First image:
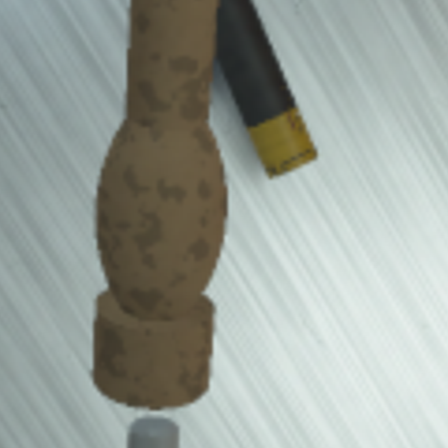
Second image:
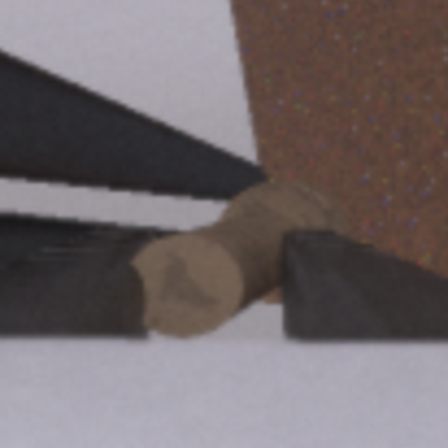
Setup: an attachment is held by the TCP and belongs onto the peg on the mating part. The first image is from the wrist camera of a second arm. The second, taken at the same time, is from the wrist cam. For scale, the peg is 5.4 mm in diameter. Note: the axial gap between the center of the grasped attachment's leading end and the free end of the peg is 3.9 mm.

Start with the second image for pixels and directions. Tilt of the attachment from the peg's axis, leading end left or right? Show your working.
Leading end at (297, 231)
50 mm back along its center line: (224, 266)
If it were straight, that would be at (336, 264)
The difference has a component of 111.4 px left
At about 11.19 px/mm, that's 111.4 / 11.19 = 10.0 mm
Its rear end leans asin(10.0 / 50) = 12° that way, so its leading end points right
=> right

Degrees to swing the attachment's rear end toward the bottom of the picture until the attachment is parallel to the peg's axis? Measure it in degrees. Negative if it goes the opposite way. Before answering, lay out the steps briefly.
Leading end at (297, 231)
50 mm back along its center line: (224, 266)
If it were straight, that would be at (336, 264)
The difference has a component of 3.3 px toward the bottom of the picture
At about 11.41 px/mm, that's 3.3 / 11.41 = 0.3 mm
Its rear end leans asin(0.3 / 50) = 0° that way
=> 0
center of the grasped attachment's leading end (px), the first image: (150, 382)
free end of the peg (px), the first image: (153, 422)
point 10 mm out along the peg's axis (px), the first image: (156, 329)
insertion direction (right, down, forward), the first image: [-0.03, 0.96, 0.28]
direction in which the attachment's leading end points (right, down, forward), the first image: [-0.05, 0.88, 0.46]
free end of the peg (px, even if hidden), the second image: (283, 231)
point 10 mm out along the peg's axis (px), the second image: (288, 236)
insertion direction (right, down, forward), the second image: [-0.01, 0.13, 0.99]
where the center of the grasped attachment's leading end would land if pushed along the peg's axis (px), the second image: (295, 229)
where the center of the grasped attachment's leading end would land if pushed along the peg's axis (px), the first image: (149, 417)

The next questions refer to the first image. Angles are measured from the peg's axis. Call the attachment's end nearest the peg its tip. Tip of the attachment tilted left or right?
Left

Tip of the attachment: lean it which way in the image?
Right
